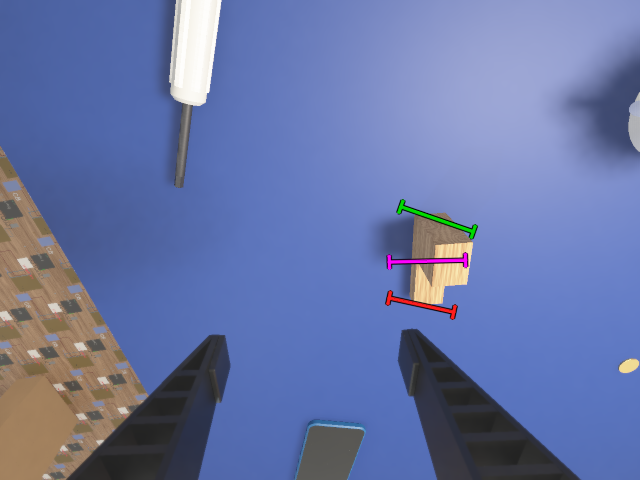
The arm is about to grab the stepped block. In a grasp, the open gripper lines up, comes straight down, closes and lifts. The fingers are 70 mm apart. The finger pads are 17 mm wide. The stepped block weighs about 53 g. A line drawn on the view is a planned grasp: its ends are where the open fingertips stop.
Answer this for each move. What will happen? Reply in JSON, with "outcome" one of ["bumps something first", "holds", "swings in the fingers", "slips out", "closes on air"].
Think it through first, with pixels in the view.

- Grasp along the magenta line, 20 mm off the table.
Open fingertips: (389, 262) and (465, 260)
Way in: clear.
The fingers overlap it by 39 mm from their tips.
Width at the pads: 28 mm
Once gripped, the pads press on it head-on.
Weight: about 53 g
Center of mass: (435, 256), 5 mm horizontally from the middle of where it's gripped
The pads can hold that.
Answer: {"outcome": "holds"}
